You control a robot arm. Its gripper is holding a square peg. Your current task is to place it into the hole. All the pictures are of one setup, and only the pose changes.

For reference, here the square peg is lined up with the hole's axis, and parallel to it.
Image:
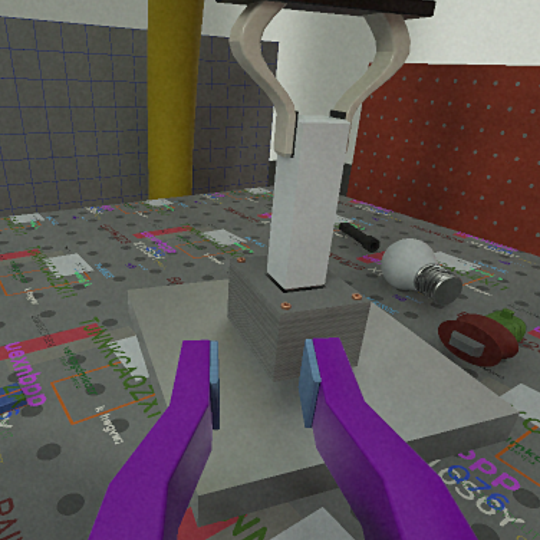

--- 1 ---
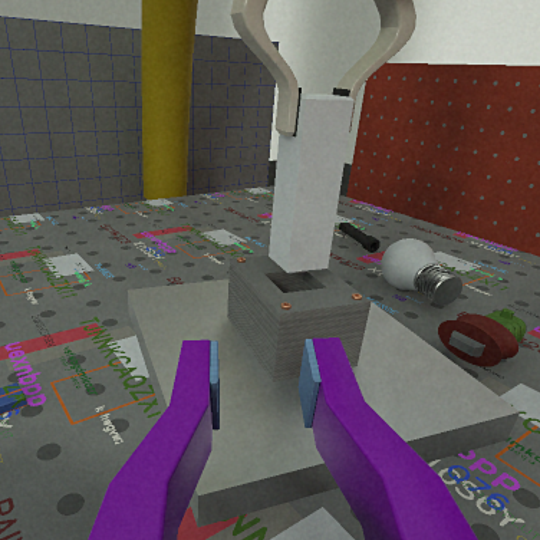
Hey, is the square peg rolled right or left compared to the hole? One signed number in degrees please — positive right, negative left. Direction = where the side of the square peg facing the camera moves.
0
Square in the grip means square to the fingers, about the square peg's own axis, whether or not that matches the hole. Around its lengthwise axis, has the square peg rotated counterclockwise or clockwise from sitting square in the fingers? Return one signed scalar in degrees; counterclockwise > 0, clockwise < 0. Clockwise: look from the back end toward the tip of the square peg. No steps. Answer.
-1
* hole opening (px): (294, 280)
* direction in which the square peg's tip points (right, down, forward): [-0.04, 0.87, 0.49]

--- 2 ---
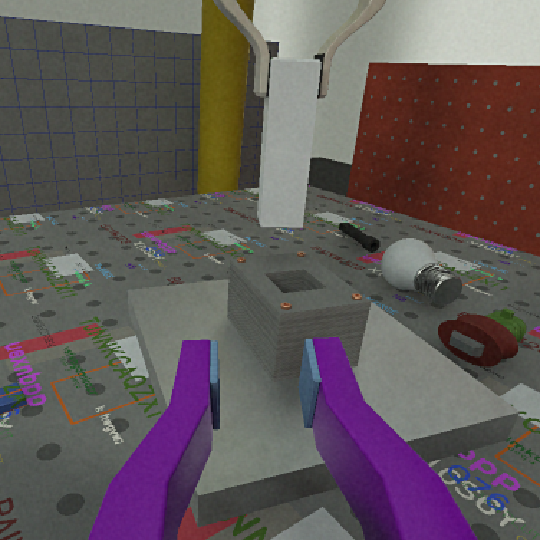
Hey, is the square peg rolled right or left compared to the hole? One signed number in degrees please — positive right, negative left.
-18
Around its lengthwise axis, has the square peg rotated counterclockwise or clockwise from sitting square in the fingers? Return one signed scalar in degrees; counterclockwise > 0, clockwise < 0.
-9
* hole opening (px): (294, 280)
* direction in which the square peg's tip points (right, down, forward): [-0.03, 0.88, 0.47]

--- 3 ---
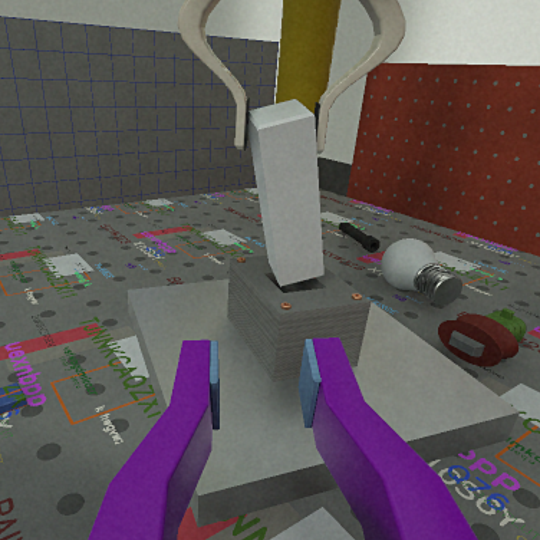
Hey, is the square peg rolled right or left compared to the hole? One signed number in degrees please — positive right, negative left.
-10
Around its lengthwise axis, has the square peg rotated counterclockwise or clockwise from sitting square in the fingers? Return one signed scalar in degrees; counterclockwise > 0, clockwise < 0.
15
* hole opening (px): (294, 280)
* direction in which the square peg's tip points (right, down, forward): [0.18, 0.74, 0.65]

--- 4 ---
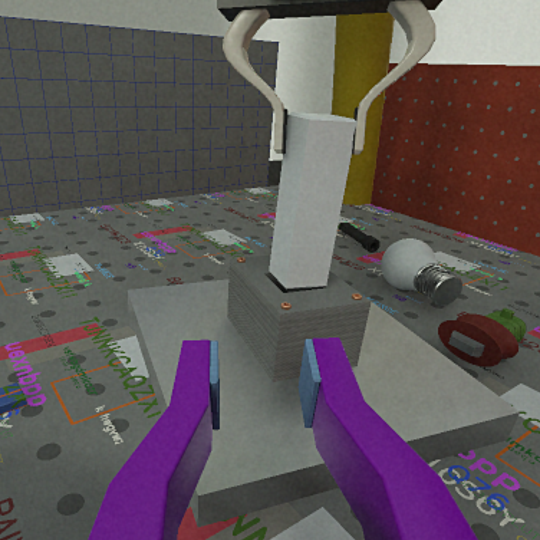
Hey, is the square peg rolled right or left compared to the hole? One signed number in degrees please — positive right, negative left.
-3
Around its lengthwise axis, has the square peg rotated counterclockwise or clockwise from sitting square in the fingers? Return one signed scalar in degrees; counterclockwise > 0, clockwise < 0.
28
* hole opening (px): (294, 280)
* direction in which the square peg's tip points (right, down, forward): [-0.07, 0.88, 0.47]

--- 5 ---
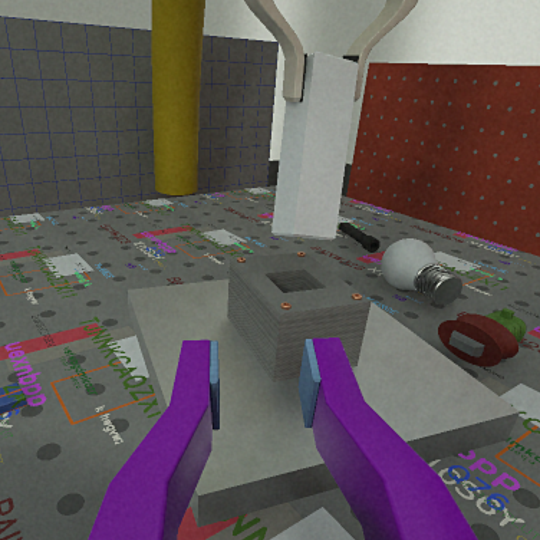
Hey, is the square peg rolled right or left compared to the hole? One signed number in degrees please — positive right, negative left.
0
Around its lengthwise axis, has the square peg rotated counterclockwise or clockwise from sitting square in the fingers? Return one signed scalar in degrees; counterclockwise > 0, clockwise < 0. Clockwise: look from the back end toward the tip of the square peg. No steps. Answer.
2
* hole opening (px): (294, 280)
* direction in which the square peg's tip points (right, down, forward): [-0.09, 0.98, 0.17]

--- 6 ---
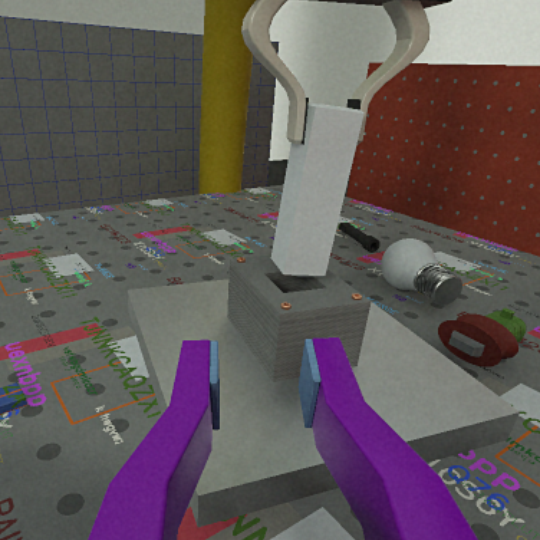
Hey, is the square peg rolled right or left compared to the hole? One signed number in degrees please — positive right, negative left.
-8
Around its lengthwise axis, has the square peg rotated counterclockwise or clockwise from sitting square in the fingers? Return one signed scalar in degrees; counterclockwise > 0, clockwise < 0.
0
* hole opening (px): (294, 280)
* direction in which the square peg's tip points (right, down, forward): [-0.12, 0.88, 0.46]

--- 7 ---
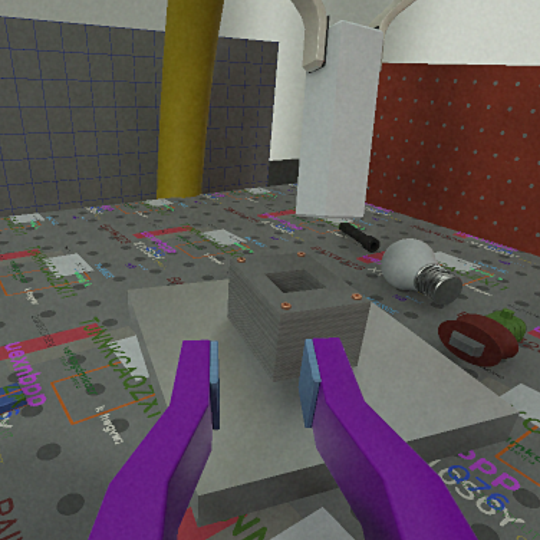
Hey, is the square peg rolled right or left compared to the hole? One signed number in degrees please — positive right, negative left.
6
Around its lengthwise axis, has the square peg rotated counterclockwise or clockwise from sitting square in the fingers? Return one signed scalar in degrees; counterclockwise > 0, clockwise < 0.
6
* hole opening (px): (294, 280)
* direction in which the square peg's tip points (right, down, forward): [-0.04, 0.97, 0.25]
